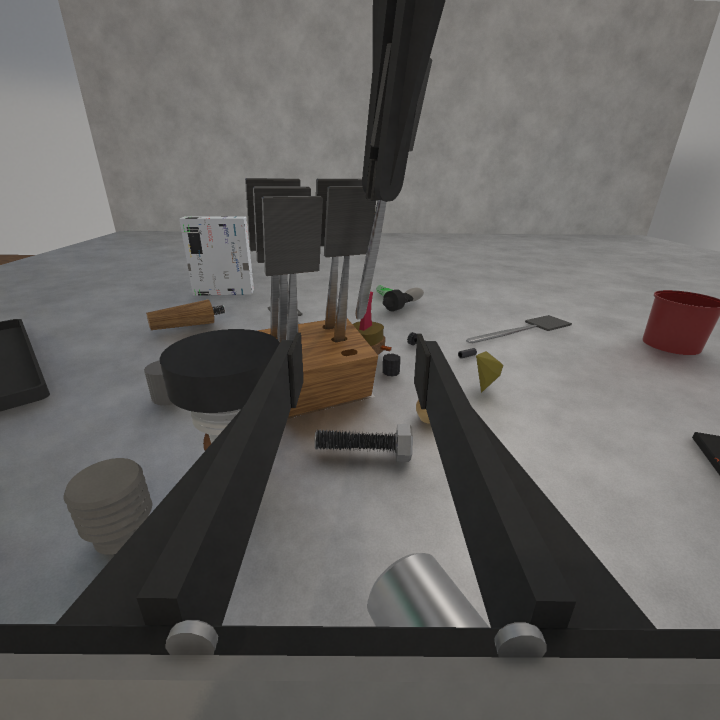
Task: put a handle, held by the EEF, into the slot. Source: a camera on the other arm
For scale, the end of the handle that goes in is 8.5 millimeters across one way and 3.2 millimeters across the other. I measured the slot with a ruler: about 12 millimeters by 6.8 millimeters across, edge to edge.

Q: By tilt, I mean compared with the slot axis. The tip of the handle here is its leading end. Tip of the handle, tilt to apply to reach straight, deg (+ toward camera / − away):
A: -4°
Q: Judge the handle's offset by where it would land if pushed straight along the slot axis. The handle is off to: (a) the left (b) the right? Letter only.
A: b
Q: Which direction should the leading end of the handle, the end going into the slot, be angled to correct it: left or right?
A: right
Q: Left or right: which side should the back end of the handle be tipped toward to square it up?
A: Left
